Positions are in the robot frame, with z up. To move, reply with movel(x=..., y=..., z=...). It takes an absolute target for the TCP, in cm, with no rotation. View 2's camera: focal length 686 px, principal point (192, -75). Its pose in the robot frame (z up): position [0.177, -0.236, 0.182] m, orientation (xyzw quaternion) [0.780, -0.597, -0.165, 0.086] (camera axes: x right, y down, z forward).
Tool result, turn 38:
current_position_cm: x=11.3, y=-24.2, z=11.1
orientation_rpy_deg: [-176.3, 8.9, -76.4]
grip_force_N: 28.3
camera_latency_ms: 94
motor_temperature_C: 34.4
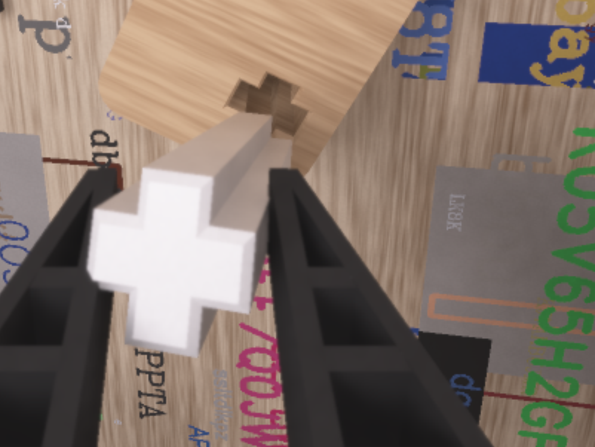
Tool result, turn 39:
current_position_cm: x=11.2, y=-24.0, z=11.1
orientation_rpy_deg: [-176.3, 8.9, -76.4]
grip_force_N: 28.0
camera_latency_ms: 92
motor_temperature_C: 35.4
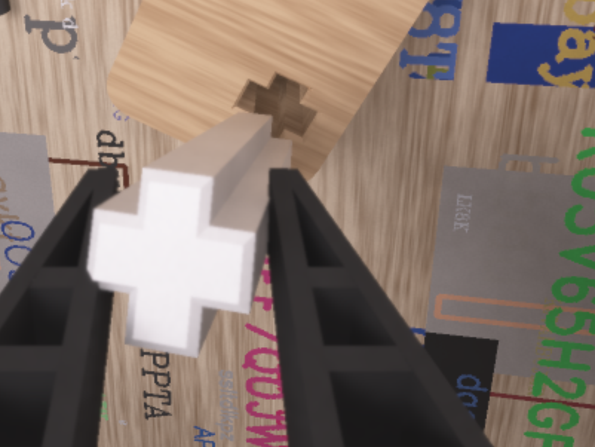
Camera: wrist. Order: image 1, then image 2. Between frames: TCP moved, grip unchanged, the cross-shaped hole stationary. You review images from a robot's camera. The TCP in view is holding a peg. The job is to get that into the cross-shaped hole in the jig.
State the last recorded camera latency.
92 ms
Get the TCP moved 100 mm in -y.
movel(x=11.2, y=-34.0, z=11.1)
